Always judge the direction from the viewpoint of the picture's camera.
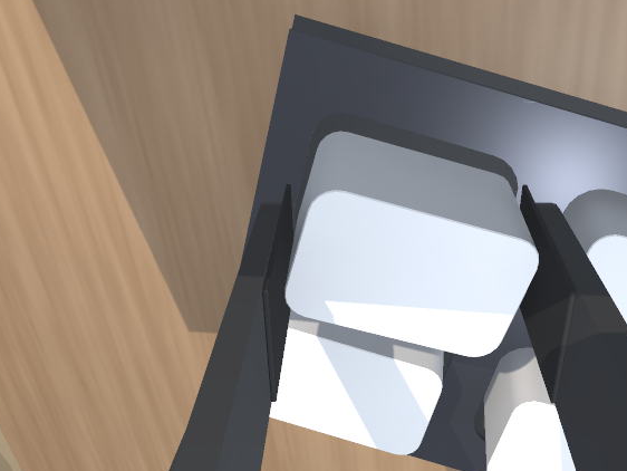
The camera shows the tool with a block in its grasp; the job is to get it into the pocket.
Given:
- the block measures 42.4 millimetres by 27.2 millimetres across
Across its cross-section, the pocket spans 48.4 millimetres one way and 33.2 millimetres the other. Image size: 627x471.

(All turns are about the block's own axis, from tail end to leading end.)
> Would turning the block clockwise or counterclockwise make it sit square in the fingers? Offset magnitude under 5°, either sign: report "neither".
Counterclockwise
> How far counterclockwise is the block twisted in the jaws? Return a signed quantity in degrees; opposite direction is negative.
-16.4
